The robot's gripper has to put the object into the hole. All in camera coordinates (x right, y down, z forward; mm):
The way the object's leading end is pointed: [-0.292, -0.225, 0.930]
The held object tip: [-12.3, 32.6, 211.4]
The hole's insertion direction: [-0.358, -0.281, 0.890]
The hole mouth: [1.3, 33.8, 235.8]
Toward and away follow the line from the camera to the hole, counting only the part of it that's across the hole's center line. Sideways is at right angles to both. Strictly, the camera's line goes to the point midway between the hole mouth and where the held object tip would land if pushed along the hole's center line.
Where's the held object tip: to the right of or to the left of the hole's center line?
left
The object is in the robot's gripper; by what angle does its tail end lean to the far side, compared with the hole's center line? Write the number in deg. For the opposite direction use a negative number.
-5
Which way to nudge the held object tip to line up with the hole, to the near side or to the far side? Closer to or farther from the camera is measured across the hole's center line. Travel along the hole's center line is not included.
far side
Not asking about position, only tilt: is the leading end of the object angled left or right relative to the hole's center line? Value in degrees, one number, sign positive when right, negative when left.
+1
